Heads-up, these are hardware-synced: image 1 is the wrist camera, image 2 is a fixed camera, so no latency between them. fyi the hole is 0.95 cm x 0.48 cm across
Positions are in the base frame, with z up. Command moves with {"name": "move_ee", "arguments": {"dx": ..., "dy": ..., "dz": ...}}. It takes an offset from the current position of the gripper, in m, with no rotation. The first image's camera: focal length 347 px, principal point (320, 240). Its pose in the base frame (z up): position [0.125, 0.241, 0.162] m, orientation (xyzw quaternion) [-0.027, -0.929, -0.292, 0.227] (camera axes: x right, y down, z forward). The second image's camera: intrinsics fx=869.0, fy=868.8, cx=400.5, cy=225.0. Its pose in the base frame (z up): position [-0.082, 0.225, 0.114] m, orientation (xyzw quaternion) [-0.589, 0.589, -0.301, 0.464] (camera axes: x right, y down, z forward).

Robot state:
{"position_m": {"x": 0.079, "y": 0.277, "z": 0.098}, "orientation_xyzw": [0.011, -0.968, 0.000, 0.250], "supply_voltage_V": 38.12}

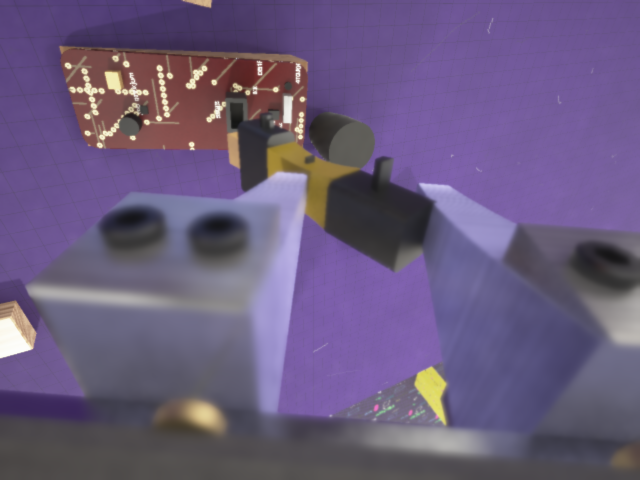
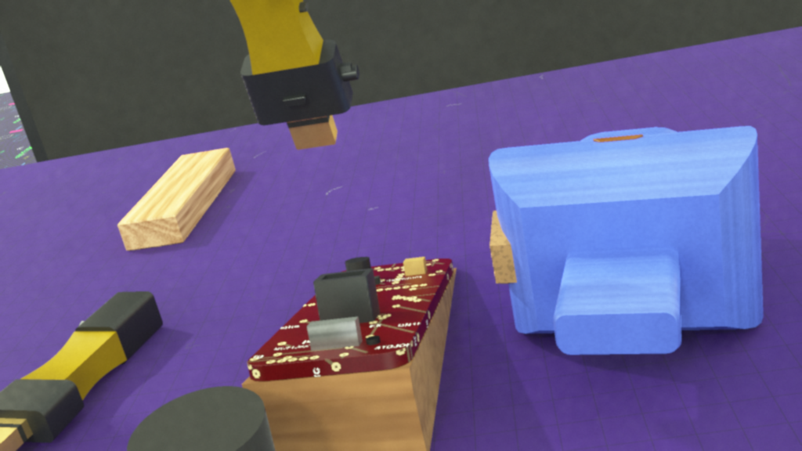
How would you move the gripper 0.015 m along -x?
{"name": "move_ee", "arguments": {"dx": -0.015, "dy": 0.000, "dz": 0.000}}

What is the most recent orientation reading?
[0.011, -0.968, 0.000, 0.250]

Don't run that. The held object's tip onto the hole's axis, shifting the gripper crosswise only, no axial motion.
{"name": "move_ee", "arguments": {"dx": -0.001, "dy": -0.001, "dz": 0.000}}
